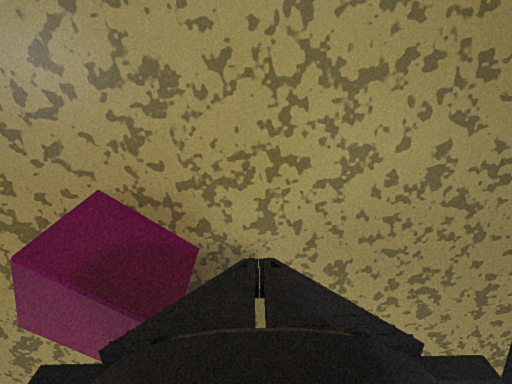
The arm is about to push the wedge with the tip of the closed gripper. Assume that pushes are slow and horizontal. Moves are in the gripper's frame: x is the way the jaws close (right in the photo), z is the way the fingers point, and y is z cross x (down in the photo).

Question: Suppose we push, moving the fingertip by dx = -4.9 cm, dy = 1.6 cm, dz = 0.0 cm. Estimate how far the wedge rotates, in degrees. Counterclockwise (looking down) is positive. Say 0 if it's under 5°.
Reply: 0
